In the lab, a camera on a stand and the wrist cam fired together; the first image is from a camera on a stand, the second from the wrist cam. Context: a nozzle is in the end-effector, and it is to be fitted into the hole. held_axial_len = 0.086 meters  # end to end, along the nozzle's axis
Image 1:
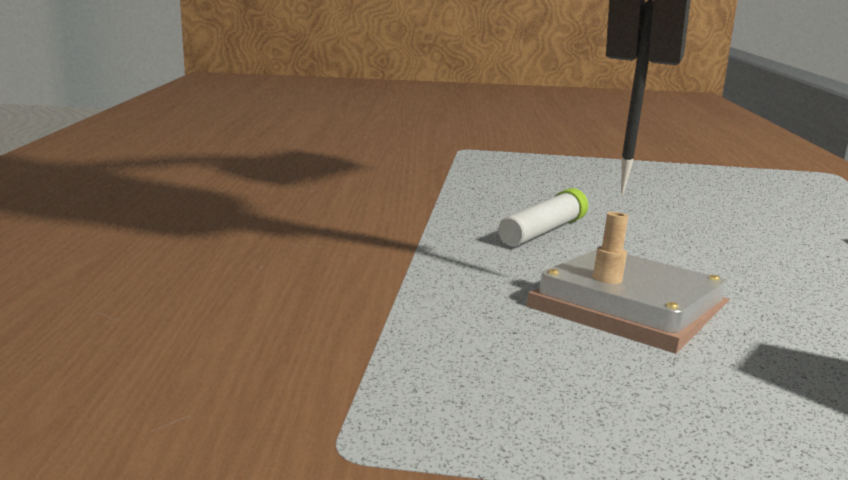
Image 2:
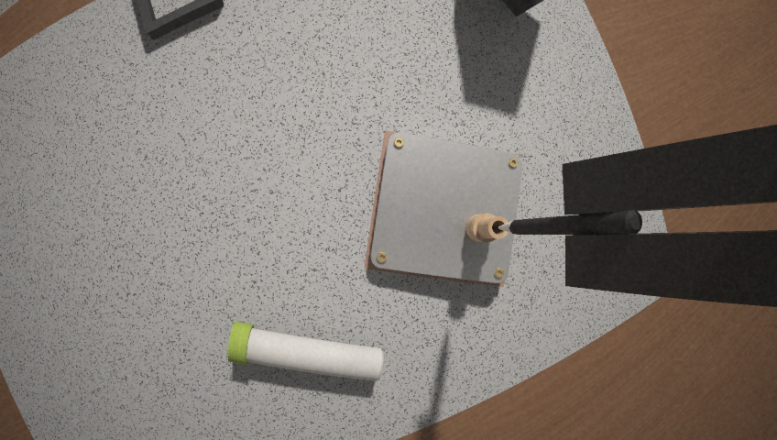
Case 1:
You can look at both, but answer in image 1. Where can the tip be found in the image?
[622, 193]
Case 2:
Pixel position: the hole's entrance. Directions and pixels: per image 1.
[617, 214]
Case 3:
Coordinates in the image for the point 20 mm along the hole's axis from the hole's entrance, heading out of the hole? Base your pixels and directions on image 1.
[624, 171]
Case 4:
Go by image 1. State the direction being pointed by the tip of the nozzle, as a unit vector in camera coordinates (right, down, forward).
[-0.07, 0.95, 0.31]
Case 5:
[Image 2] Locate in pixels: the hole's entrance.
[498, 227]
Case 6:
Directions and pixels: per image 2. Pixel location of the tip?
[499, 227]
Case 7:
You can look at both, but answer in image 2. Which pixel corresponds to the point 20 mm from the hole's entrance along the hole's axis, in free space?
[515, 227]
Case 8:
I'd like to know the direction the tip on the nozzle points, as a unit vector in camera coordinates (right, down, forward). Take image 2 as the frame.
[-0.11, 0.04, 0.99]
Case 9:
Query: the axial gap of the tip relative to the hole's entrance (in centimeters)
0.94 cm
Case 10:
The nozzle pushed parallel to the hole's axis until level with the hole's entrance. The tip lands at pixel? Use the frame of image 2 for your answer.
[492, 227]
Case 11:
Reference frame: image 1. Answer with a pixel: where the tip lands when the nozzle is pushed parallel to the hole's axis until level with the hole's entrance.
[618, 213]
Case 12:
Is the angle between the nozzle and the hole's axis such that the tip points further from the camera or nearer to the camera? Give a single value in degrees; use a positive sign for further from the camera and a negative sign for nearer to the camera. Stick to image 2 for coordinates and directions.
-2.7
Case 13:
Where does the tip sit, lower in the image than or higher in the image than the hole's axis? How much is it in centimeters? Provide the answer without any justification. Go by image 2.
lower, 0.01 cm
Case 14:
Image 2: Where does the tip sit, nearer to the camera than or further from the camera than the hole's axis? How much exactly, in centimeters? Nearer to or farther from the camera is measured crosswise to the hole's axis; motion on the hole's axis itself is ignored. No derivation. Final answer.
nearer, 0.28 cm
